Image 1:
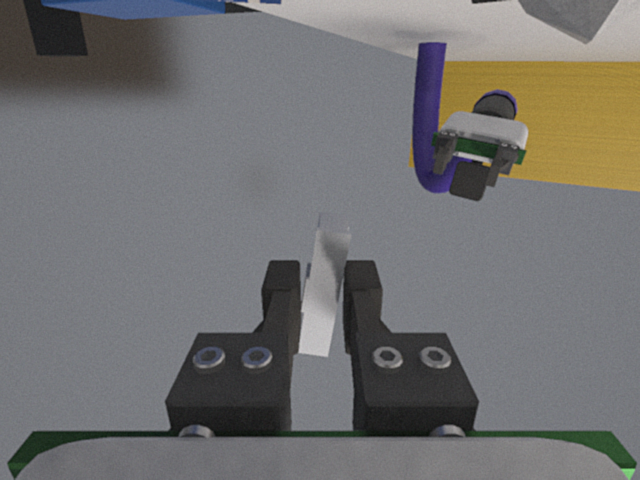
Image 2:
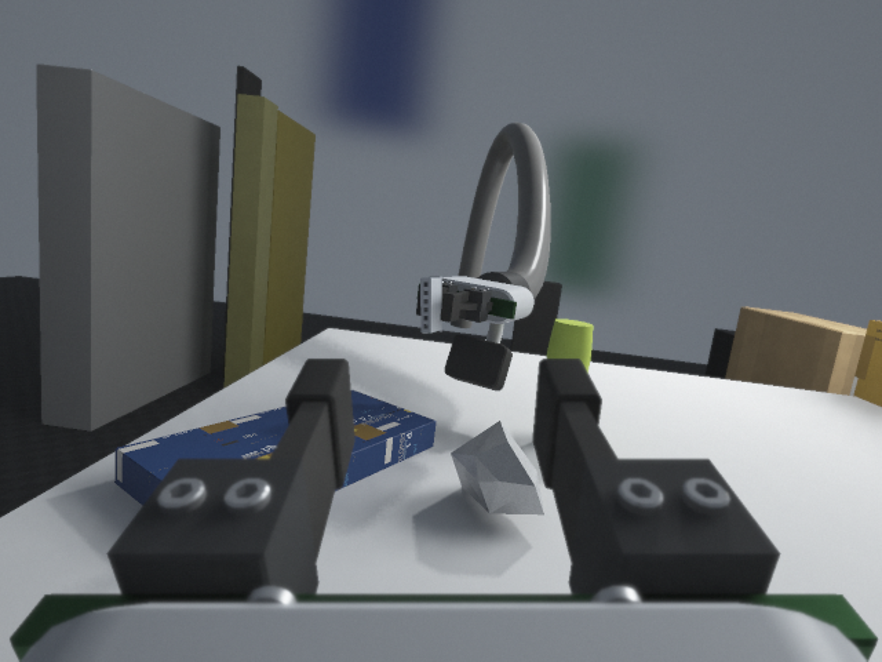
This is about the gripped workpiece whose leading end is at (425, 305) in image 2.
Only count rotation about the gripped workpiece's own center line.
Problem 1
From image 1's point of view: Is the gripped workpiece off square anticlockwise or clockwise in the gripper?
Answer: clockwise
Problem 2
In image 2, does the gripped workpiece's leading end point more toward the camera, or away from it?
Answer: toward
